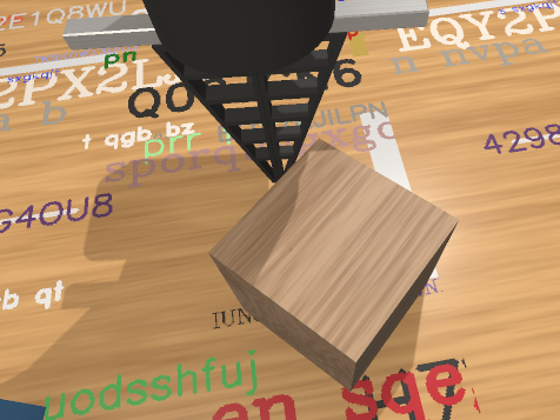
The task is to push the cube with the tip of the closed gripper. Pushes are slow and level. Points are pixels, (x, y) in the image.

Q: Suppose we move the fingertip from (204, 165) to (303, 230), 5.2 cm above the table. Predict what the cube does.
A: It slides along with almost no turn.
